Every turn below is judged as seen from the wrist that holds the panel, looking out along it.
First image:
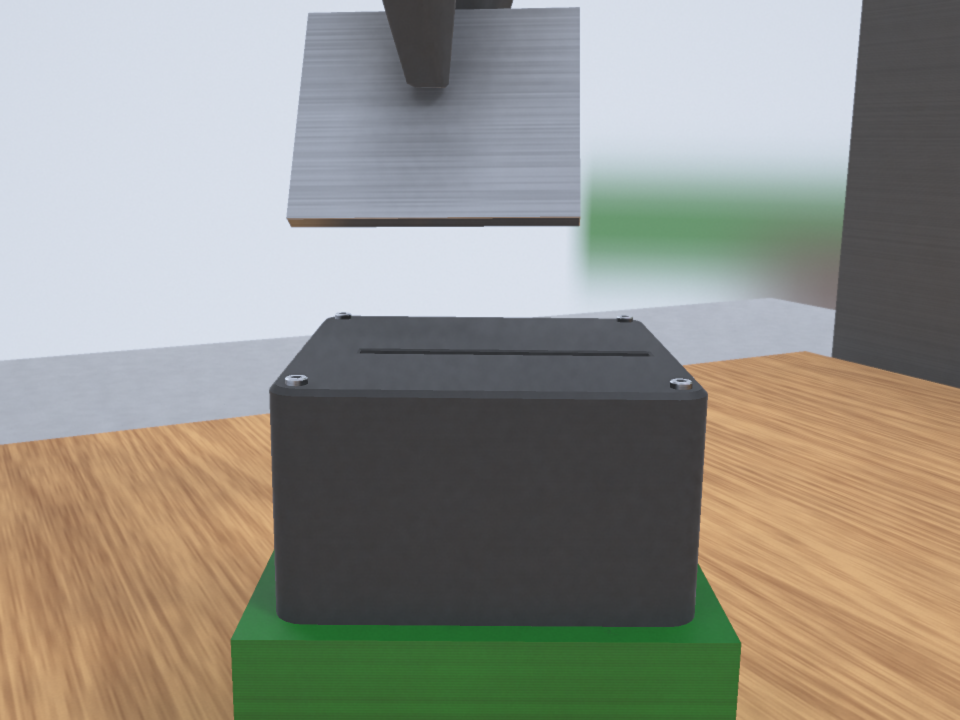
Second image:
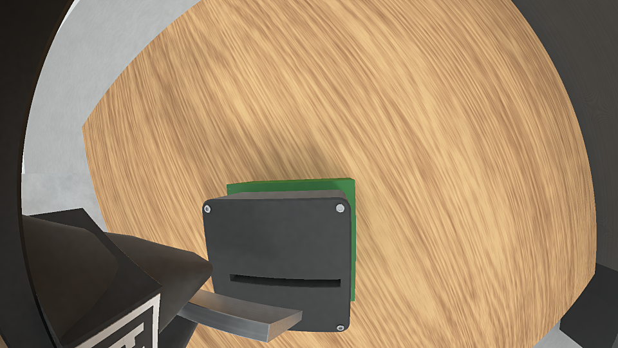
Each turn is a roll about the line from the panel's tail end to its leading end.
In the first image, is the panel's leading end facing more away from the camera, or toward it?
toward
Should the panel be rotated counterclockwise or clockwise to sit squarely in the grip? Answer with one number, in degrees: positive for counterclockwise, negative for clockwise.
-23
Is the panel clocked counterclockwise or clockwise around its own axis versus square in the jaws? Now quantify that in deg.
23 deg counterclockwise
